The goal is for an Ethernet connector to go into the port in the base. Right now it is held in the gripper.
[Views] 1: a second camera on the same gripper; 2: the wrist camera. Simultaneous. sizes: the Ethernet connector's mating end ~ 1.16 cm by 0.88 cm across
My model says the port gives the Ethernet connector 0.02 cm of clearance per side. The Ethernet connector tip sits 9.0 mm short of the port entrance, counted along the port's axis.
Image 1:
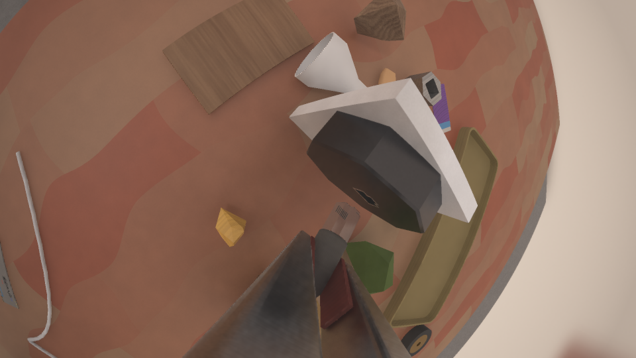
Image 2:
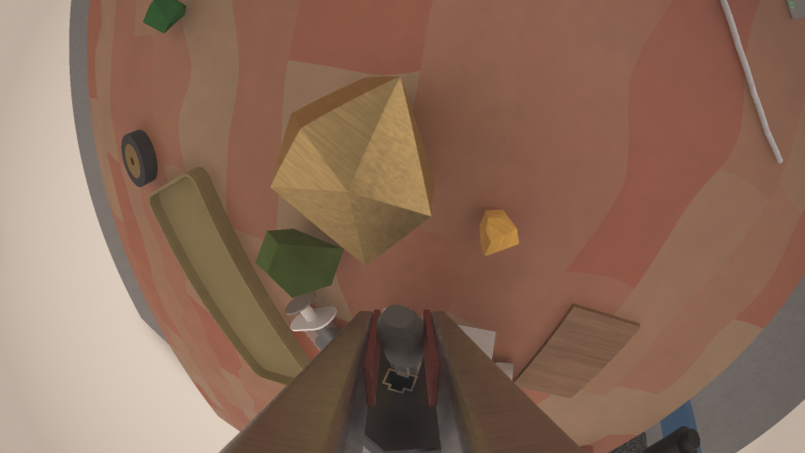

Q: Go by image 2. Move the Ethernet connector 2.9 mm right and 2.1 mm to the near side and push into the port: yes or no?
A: No. That move goes the wrong way. Tilt the Ethernet connector's back end 4 degrees right and 16 degrees to the far side, pivoting on its tip. Move the Ethernet connector 2.9 mm left and 2.1 mm to the near side. Then slide it straight in.

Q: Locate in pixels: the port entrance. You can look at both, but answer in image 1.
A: (366, 197)

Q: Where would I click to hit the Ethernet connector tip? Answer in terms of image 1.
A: (348, 209)

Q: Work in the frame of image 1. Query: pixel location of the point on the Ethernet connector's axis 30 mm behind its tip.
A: (317, 266)

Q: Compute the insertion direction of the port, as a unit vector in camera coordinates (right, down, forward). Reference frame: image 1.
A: [0.61, -0.78, 0.15]

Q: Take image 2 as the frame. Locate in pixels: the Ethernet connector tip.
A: (406, 364)

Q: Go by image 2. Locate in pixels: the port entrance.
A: (400, 379)

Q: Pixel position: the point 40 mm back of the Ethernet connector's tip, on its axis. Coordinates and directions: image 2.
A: (399, 325)

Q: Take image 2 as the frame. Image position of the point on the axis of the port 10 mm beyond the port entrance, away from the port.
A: (399, 367)

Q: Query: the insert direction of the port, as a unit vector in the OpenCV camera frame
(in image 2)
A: [-0.01, 0.87, 0.50]

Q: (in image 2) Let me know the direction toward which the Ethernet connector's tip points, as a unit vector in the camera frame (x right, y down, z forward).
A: [0.06, 0.69, 0.72]

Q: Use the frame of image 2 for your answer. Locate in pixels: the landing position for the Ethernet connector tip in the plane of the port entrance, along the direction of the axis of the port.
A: (406, 375)

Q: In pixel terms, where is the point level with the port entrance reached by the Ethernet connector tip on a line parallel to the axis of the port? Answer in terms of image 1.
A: (360, 193)

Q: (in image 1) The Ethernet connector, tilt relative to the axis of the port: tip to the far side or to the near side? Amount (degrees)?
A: far side, 14 degrees

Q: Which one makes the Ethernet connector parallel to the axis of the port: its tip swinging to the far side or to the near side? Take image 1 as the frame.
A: near side
